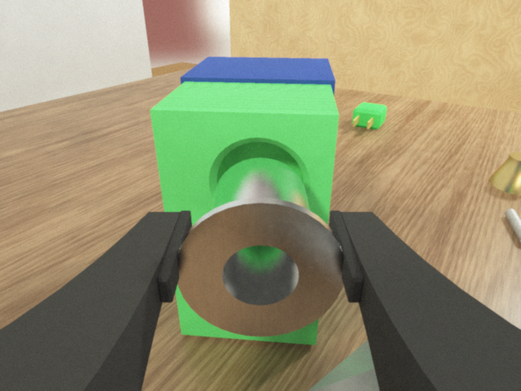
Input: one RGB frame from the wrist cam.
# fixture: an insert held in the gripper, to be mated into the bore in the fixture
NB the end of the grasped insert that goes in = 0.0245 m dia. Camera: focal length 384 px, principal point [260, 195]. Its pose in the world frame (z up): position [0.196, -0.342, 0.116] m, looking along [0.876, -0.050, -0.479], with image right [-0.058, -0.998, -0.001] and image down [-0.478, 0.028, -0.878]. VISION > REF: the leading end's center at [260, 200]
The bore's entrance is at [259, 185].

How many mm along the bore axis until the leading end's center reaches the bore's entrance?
9 mm

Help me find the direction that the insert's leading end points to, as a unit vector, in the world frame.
[1.00, -0.06, -0.01]

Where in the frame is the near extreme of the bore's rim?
[267, 145]

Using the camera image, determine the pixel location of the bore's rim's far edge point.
[251, 222]

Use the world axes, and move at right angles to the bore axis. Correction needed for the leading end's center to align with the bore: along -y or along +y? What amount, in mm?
1 mm +y

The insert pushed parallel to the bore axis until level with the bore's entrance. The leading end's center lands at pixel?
[263, 184]

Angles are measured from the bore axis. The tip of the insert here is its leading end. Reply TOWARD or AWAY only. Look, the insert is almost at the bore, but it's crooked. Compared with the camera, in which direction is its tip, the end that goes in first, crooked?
AWAY

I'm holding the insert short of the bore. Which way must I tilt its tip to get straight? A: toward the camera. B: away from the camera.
A

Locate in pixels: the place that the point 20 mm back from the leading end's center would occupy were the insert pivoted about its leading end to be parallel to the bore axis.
[251, 244]

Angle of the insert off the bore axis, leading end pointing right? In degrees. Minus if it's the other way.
-5

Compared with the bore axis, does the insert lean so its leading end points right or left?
left

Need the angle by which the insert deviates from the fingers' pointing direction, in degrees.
0

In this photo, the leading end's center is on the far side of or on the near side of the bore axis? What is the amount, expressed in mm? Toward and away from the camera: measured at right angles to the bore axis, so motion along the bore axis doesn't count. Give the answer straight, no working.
1 mm to the near side

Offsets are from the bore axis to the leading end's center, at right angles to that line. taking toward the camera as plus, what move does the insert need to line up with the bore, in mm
-1 mm

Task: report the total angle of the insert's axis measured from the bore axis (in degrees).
6
